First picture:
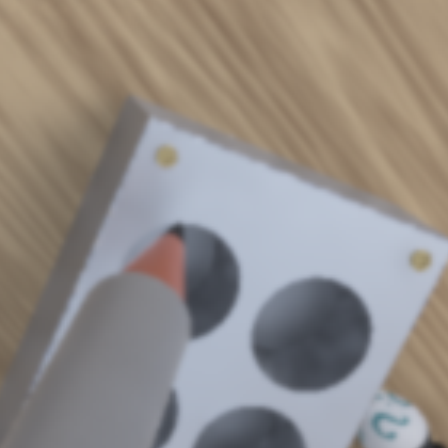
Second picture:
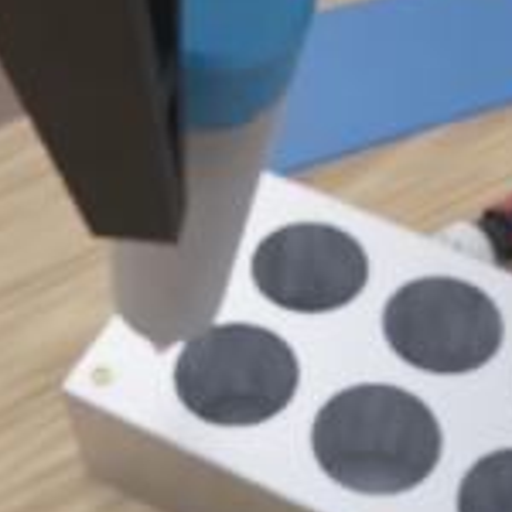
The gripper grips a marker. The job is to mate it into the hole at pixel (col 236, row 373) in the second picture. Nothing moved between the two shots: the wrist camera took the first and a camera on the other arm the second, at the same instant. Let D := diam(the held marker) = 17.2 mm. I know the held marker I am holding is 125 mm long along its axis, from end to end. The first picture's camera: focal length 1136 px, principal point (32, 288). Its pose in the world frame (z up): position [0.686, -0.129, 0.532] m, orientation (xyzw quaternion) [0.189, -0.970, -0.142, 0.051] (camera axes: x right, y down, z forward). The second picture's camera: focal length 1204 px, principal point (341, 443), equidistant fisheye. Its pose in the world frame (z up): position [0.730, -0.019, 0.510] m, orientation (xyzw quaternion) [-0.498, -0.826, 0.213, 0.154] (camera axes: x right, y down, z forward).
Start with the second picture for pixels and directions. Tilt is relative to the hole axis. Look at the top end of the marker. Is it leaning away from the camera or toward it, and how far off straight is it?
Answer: Toward the camera, 21 degrees
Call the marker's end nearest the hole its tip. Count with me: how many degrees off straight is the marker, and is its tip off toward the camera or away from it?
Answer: 21 degrees, away from the camera.
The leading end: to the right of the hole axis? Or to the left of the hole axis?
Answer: Left
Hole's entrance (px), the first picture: (178, 283)
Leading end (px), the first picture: (178, 226)
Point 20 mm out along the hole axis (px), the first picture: (198, 317)
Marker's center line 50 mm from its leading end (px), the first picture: (117, 362)
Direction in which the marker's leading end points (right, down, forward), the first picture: [0.29, -0.44, 0.85]
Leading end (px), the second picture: (160, 351)
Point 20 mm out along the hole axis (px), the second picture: (232, 307)
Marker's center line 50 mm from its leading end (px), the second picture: (171, 262)
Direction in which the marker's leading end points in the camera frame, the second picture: [-0.18, 0.17, 0.97]
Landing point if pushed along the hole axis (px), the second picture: (163, 375)
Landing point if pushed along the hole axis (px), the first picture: (172, 216)
